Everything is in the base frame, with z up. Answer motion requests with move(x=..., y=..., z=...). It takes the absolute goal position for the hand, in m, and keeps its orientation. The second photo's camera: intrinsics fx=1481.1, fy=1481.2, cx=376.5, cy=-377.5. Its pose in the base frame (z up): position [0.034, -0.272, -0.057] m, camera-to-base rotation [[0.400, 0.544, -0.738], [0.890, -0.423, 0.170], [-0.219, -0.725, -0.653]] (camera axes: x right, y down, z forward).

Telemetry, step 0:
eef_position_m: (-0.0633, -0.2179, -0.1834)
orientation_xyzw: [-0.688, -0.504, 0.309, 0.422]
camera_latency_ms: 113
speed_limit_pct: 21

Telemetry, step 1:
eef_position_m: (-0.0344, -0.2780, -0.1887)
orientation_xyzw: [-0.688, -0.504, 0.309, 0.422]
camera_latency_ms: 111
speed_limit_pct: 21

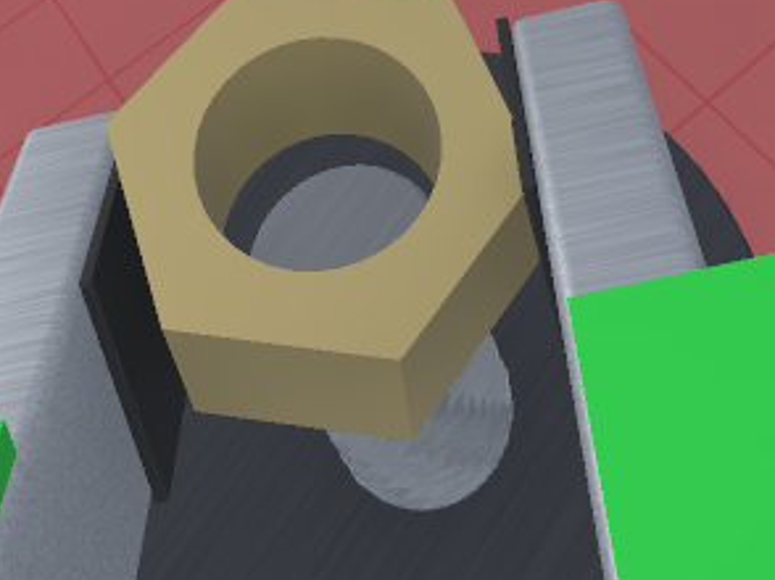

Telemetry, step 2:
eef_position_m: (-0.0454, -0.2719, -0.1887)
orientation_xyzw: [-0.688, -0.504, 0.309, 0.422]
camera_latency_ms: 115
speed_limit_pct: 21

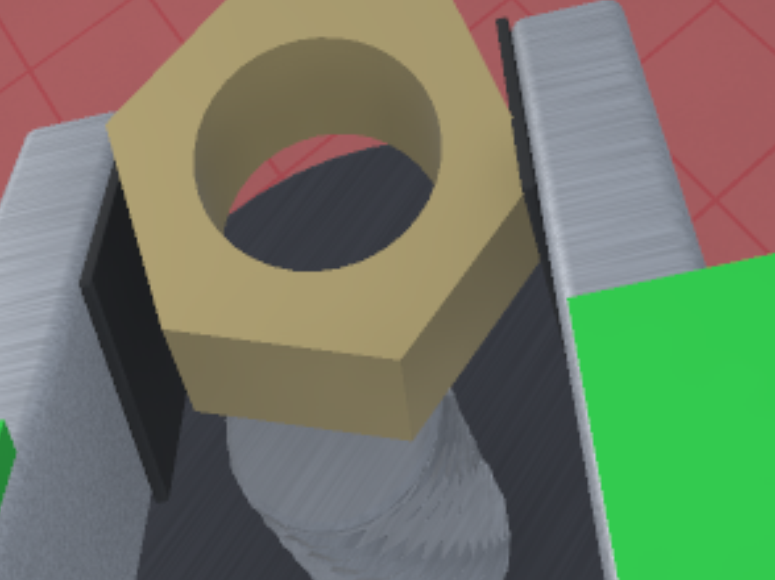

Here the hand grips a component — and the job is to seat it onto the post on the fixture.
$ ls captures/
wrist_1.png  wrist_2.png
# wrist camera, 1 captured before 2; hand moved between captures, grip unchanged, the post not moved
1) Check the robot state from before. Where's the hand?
(-0.0454, -0.2719, -0.1887)
